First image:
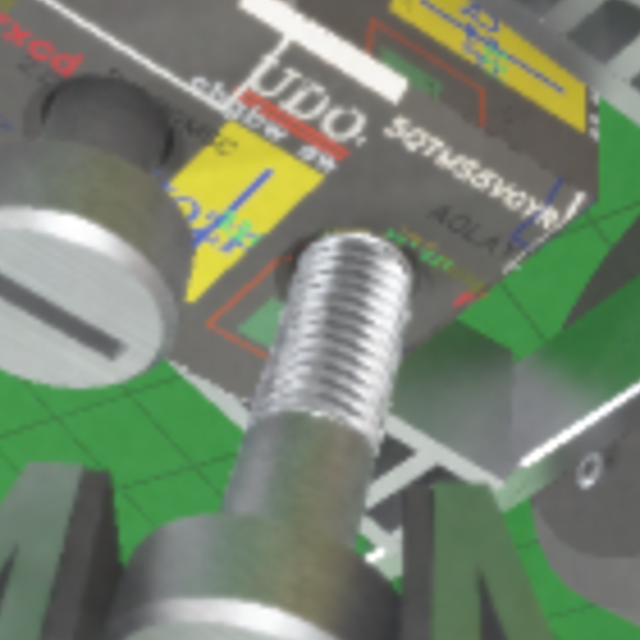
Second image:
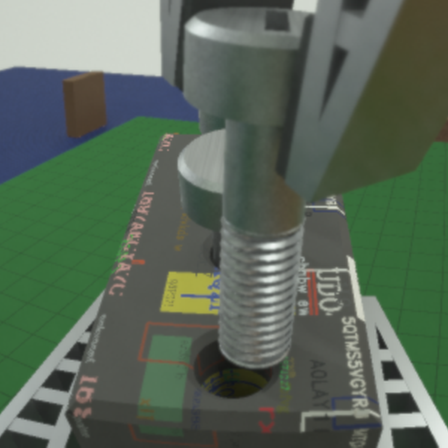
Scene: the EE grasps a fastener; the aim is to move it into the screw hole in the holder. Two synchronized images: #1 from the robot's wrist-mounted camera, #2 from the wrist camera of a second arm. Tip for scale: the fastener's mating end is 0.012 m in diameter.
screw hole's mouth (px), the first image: [353, 284]
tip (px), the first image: [357, 274]
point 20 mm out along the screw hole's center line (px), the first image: [332, 437]
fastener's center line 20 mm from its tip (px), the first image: [319, 412]
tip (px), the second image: [254, 345]
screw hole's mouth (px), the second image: [233, 361]
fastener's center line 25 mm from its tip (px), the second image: [263, 219]
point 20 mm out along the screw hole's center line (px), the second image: [227, 277]
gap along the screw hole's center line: 2.2 mm
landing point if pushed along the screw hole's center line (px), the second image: [254, 354]
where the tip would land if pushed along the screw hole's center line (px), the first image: [359, 258]

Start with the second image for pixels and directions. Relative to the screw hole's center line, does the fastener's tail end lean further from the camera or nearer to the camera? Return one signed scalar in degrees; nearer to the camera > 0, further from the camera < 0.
-7

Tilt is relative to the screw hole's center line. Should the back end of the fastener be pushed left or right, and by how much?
Left, 4°

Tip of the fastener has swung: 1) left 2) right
1

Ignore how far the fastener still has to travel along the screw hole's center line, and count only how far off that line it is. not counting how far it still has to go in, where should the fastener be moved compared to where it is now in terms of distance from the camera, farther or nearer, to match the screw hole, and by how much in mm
nearer, 1.5 mm

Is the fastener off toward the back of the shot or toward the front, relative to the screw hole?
Toward the back

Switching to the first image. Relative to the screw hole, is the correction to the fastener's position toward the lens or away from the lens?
Away from the lens
